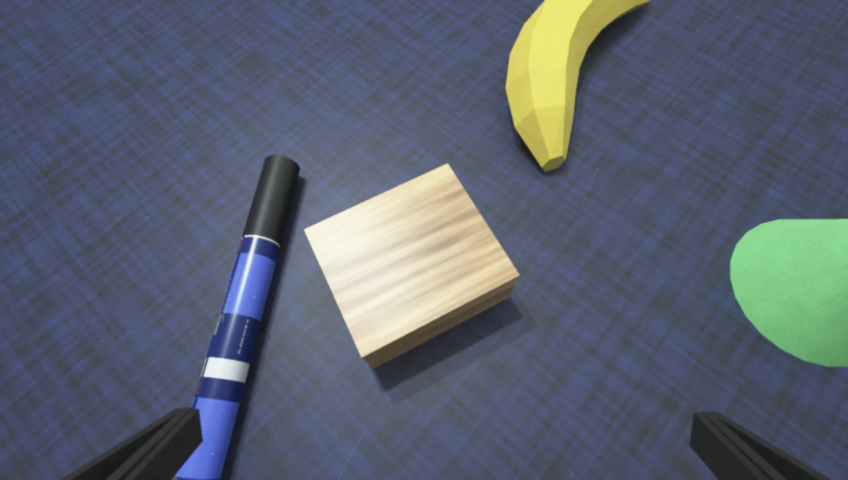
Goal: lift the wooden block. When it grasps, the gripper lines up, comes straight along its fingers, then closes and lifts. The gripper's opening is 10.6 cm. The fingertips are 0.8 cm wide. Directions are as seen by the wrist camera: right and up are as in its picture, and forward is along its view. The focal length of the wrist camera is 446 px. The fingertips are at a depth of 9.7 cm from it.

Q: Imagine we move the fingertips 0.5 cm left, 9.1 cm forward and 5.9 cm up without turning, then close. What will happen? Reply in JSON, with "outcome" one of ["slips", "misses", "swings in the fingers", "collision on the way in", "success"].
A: {"outcome": "slips"}

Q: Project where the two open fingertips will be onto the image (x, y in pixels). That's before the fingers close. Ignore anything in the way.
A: [297, 198] and [548, 195]

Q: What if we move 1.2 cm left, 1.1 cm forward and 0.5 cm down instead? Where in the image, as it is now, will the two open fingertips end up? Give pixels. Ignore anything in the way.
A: [174, 426] and [612, 430]

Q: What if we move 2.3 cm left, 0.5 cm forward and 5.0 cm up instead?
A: [115, 202] and [574, 197]

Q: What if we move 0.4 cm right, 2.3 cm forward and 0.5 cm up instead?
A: [257, 369] and [653, 371]

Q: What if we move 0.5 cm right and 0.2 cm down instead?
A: [223, 431] and [712, 436]

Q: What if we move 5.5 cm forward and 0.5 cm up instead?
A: [281, 343] and [593, 343]
